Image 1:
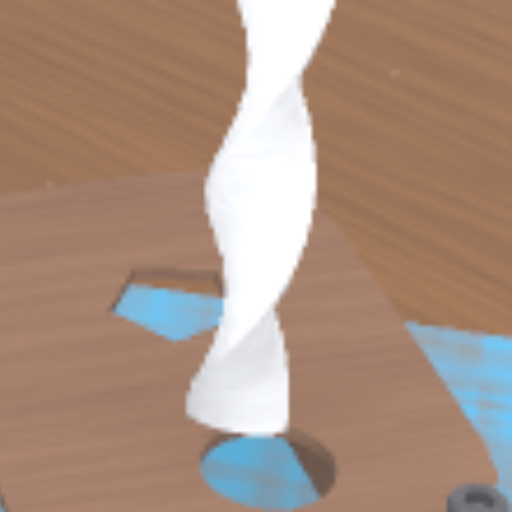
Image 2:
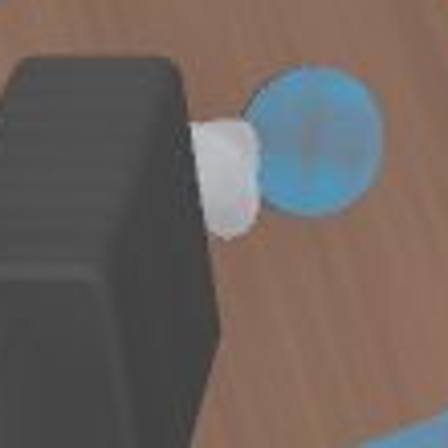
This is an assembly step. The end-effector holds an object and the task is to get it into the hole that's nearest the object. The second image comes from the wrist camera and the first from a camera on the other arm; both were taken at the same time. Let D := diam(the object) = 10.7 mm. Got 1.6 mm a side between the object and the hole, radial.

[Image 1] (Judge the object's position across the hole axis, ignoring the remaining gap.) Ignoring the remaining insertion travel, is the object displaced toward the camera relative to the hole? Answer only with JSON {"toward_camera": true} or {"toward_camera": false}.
{"toward_camera": false}
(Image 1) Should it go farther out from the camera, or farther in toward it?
Farther in toward the camera, 7.0 mm.
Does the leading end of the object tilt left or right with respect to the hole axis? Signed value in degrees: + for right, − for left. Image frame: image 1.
0
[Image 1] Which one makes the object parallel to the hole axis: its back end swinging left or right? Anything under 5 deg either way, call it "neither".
neither
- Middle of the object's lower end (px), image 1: (235, 418)
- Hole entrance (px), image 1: (268, 465)
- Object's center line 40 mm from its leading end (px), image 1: (271, 87)
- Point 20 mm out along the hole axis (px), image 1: (285, 304)
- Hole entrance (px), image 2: (309, 140)
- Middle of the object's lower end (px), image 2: (230, 177)
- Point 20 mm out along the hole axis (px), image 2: (267, 144)
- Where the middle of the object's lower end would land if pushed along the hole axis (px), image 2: (230, 177)
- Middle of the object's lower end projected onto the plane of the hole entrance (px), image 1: (235, 419)
